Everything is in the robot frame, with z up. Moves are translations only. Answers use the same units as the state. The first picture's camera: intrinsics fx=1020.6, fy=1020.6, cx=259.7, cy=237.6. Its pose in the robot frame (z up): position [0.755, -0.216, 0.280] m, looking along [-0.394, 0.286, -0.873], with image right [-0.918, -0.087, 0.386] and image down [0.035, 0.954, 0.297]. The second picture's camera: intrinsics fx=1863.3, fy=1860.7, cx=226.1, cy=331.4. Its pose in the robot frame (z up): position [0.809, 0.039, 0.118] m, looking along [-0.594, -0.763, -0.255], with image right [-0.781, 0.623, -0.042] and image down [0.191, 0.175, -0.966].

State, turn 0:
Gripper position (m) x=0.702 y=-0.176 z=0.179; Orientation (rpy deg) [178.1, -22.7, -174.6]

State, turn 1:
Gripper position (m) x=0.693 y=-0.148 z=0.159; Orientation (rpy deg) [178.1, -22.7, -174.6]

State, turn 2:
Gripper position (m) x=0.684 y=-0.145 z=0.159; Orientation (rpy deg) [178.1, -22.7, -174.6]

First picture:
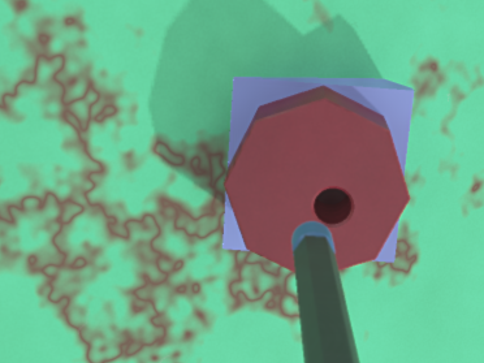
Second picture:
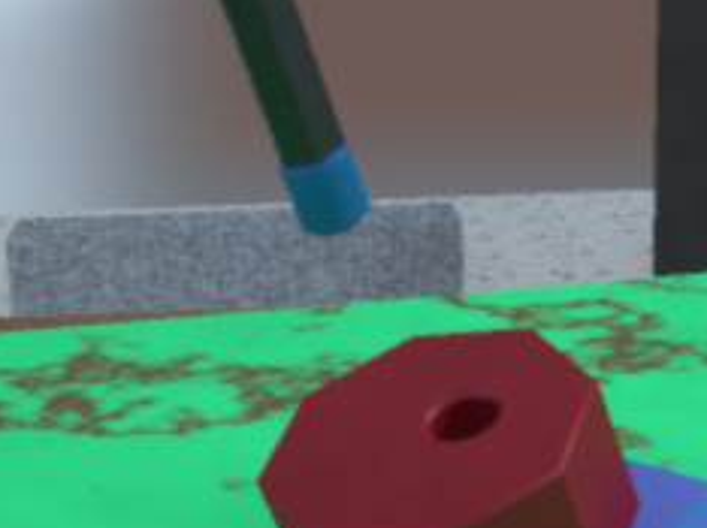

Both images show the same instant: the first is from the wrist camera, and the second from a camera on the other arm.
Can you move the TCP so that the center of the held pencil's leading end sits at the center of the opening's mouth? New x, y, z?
x=0.662 y=-0.144 z=0.127
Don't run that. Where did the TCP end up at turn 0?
x=0.702 y=-0.176 z=0.179
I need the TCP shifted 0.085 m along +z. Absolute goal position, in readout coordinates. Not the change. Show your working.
Now at x=0.684 y=-0.145 z=0.159
Move by x=0.000 y=0.000 z=0.085
x: 0.684 + 0.000 = 0.684
y: -0.145 + 0.000 = -0.145
z: 0.159 + 0.085 = 0.244
So: x=0.684 y=-0.145 z=0.244
